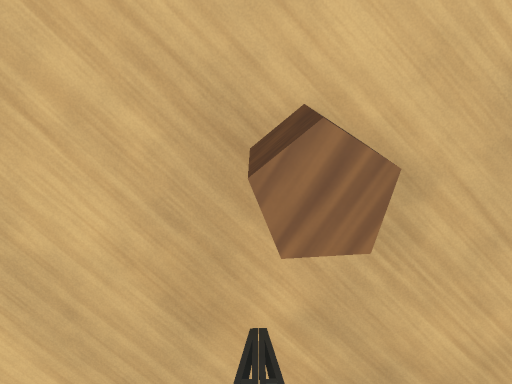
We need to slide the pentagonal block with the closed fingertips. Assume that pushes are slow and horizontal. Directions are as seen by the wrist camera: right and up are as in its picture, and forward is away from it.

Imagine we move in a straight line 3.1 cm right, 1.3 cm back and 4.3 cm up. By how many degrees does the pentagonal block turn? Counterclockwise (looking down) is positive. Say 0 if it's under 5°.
22

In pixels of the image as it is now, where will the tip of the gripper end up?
(354, 217)

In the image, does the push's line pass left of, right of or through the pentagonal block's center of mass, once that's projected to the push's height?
Right of it

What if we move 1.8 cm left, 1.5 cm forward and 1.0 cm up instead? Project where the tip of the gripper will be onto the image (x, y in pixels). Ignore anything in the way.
(211, 296)

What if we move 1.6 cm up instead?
(258, 290)
